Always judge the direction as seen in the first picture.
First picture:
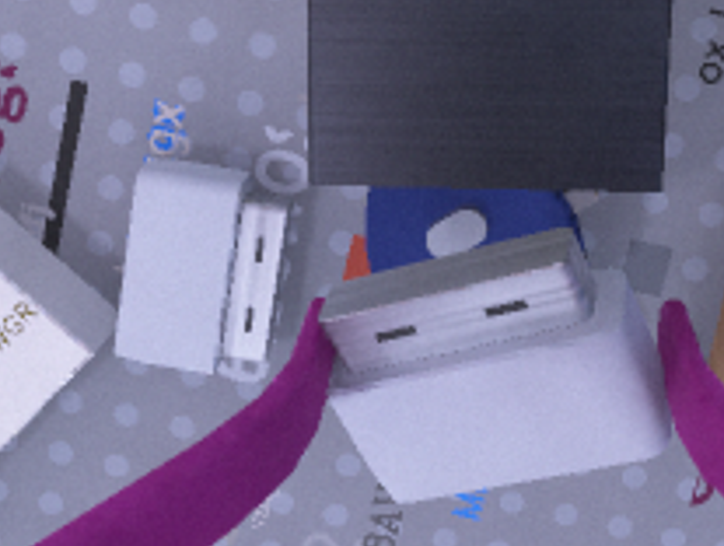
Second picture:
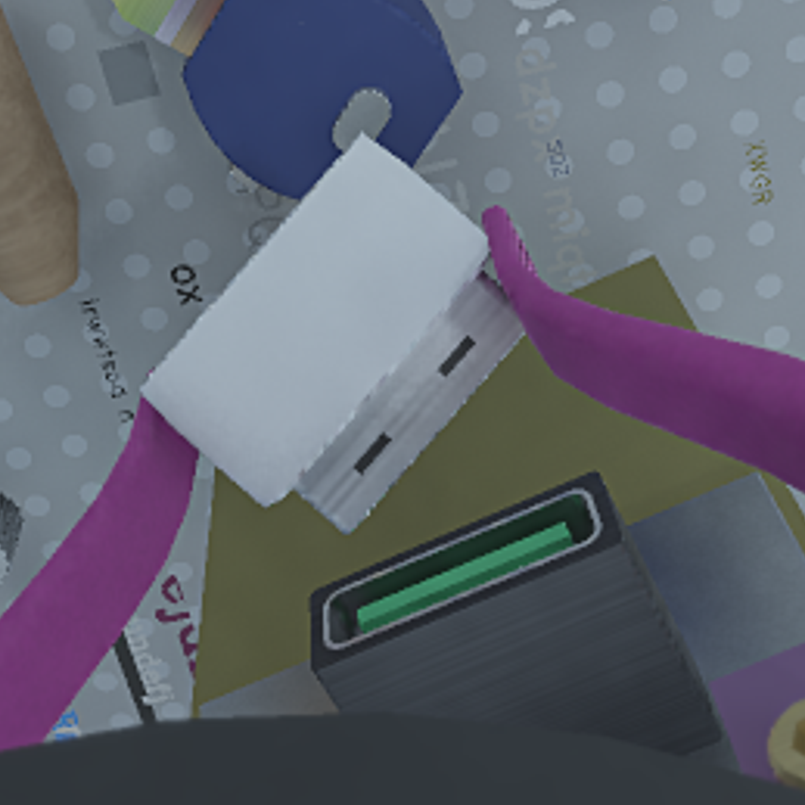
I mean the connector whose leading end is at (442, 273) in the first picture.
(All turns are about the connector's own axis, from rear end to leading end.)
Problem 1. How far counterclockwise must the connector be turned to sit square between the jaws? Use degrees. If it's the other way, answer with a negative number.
8.5
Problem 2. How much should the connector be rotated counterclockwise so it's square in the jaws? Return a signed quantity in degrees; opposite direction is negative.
8.5
